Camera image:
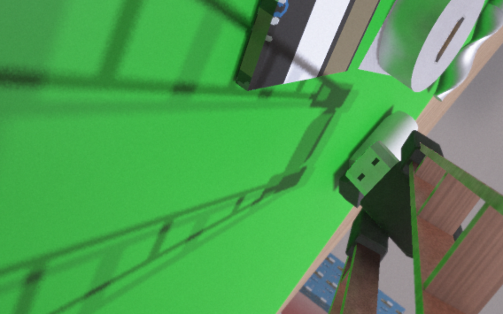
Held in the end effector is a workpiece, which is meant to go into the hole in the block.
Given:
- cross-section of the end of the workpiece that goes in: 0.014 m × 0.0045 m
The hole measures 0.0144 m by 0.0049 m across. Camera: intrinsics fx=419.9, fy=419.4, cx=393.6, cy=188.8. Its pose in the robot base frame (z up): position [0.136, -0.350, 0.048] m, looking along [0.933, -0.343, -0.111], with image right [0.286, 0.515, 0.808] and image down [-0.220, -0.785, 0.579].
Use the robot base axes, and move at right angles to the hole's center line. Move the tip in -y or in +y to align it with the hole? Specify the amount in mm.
+y, 39 mm
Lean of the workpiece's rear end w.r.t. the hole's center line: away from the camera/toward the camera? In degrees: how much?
away, 1°
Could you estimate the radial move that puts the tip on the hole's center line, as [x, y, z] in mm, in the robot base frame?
[18.1, 39.0, 1.3]
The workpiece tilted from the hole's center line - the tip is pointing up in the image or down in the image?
up
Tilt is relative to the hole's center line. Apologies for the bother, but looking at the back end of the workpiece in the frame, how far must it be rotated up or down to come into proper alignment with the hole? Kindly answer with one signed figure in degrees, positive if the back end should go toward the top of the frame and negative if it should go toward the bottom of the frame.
+10°
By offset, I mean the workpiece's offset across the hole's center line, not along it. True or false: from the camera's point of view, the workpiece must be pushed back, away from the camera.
True
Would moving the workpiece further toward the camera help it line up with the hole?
No
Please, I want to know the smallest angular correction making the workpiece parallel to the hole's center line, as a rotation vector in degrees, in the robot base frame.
[-10, 1, -1]
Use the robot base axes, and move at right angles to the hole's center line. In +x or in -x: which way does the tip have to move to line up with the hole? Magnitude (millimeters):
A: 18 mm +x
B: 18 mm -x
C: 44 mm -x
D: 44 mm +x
A
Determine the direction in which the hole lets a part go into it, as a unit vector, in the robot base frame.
[0.07, 0.00, -1.00]
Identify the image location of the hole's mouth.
[448, 39]
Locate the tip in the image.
[361, 157]
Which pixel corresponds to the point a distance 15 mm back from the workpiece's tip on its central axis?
[397, 196]
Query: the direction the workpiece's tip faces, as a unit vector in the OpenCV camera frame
[-0.67, -0.73, 0.12]
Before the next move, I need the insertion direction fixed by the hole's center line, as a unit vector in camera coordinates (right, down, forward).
[-0.79, -0.59, 0.18]
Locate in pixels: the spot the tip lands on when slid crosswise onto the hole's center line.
[452, 42]
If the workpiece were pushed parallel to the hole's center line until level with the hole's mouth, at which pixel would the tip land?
[357, 155]
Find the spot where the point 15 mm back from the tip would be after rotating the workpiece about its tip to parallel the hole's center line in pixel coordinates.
[403, 189]
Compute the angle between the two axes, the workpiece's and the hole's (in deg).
10°
